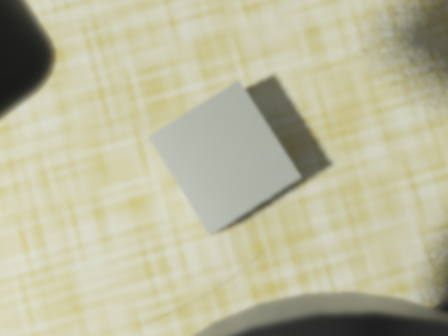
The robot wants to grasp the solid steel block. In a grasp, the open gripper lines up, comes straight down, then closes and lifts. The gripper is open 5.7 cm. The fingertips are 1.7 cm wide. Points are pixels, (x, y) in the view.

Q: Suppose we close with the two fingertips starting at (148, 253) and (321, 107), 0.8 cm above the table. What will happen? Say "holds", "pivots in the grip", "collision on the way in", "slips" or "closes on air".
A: holds
